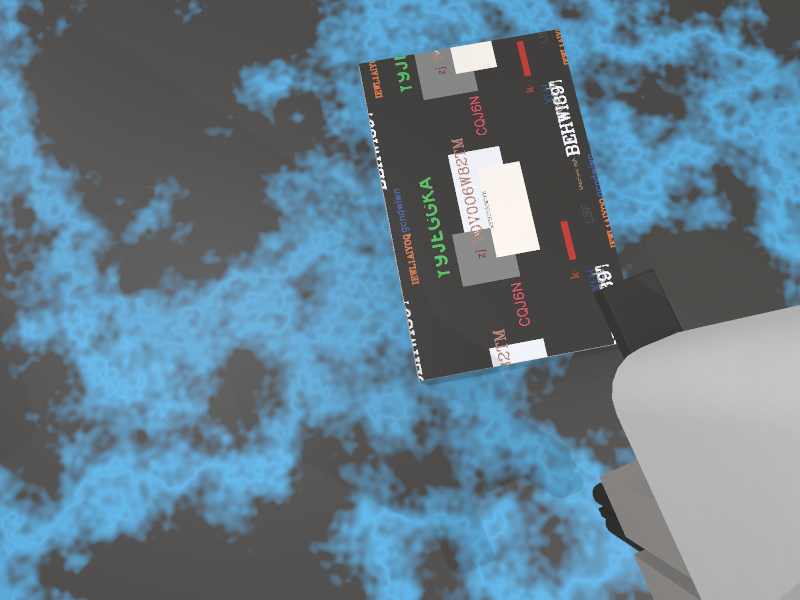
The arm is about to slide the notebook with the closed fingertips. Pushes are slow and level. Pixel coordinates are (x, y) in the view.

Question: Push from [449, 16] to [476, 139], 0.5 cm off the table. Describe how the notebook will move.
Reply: It slides along with almost no turn.
